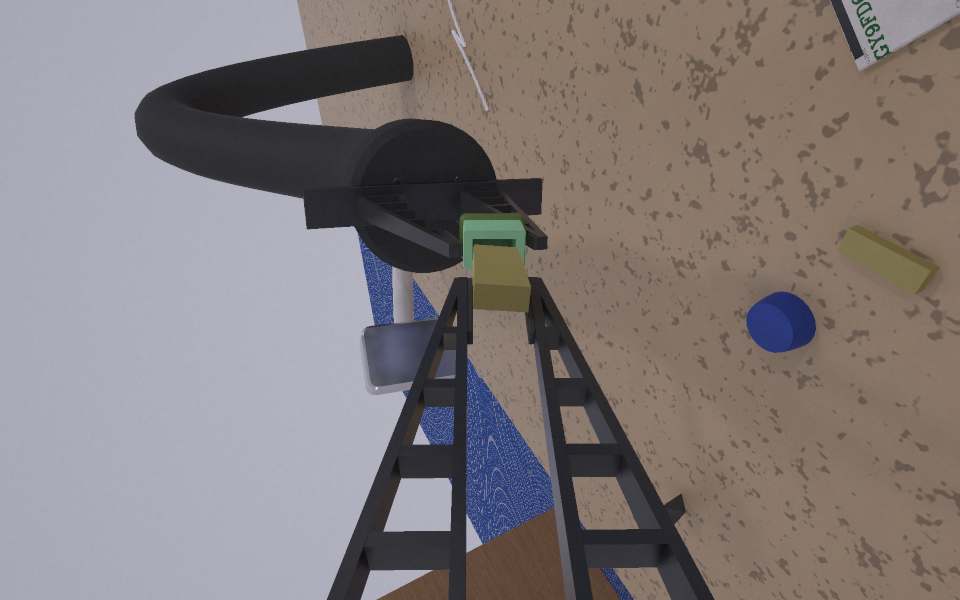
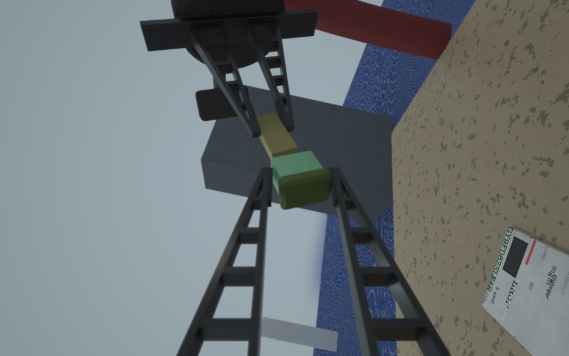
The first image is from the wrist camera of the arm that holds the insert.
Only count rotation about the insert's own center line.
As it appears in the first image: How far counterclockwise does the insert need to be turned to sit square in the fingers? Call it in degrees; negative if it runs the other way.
4

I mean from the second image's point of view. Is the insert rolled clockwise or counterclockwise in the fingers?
Counterclockwise

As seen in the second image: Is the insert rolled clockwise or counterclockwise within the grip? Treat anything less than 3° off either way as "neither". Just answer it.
Counterclockwise
